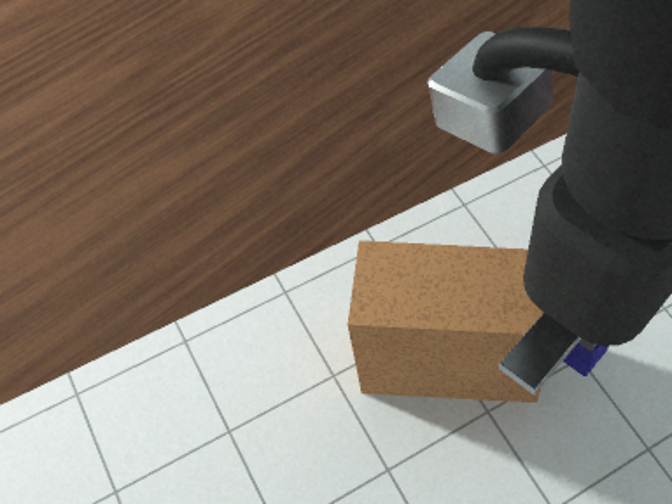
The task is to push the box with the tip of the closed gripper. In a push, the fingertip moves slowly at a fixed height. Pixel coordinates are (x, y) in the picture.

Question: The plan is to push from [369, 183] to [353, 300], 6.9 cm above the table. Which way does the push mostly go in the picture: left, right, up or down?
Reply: down

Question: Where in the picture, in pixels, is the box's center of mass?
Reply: [452, 325]

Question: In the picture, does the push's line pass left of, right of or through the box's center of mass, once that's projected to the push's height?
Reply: Left of it

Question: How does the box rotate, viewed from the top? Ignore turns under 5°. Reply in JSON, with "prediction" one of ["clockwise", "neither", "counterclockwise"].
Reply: {"prediction": "counterclockwise"}
